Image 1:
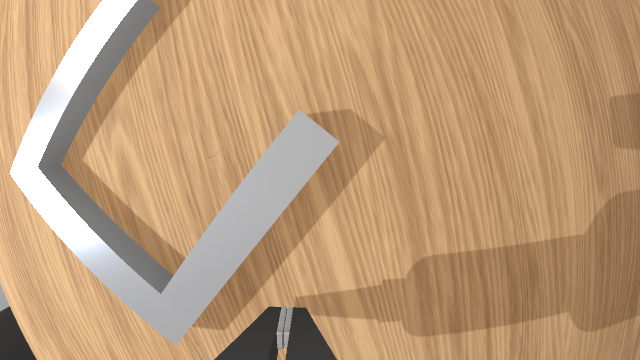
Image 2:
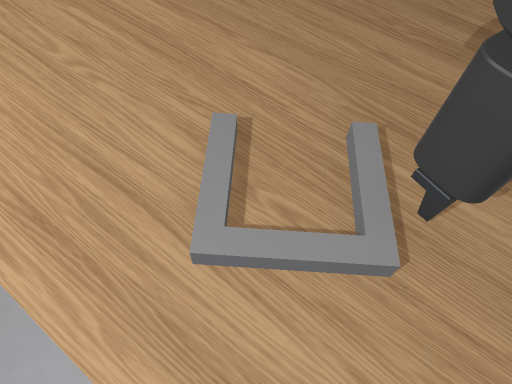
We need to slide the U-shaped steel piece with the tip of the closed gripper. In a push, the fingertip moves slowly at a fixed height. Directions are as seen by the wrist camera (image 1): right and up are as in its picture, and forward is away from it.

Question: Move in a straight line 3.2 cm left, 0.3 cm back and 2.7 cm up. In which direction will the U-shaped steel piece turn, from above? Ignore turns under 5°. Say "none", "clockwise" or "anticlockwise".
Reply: none
